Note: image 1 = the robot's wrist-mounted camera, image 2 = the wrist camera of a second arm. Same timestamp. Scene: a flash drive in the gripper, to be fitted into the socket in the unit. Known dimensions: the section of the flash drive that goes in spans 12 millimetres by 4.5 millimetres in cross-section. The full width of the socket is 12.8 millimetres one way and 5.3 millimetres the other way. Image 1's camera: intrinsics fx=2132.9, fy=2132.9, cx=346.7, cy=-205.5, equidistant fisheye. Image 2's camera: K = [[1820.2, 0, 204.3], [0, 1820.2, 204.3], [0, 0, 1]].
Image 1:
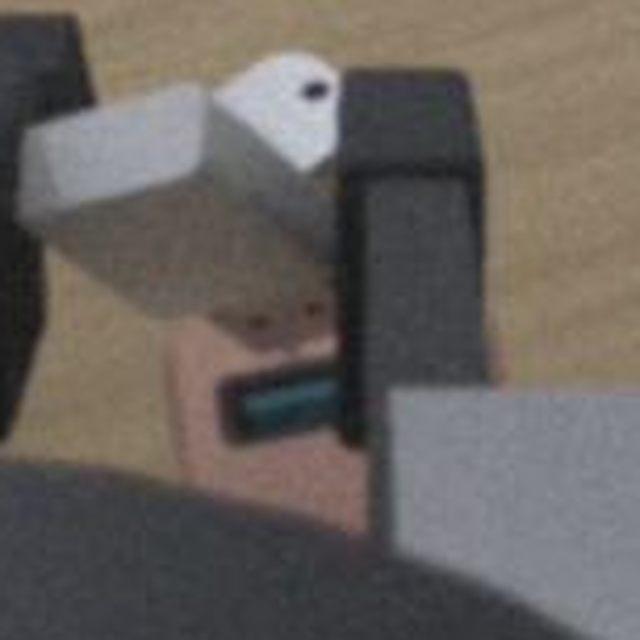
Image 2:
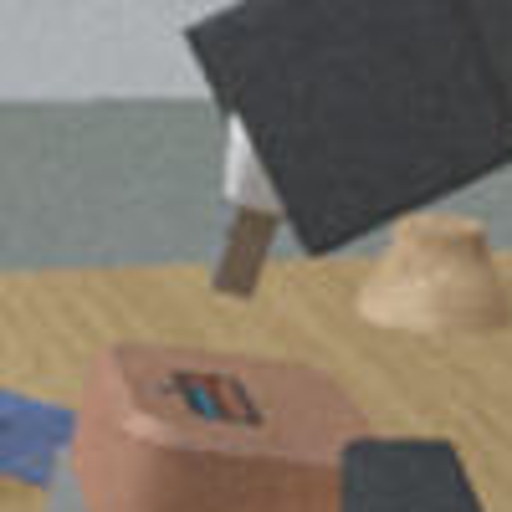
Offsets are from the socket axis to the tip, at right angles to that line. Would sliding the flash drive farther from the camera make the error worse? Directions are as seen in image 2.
Yes
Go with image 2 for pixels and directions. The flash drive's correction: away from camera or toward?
Toward the camera.
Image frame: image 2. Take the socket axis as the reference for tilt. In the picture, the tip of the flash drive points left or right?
left
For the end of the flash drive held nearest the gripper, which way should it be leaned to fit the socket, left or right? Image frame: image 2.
left
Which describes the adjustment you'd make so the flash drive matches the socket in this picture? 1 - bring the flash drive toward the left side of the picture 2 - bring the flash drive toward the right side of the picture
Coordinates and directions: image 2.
2
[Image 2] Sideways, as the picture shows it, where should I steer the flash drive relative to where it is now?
Further right
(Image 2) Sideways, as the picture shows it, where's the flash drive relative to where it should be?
Too far left
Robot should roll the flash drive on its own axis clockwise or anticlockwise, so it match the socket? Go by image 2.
anticlockwise
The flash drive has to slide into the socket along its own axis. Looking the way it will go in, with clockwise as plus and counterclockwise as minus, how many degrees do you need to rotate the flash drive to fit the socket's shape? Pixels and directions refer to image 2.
-10.3°
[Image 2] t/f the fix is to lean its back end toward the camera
false
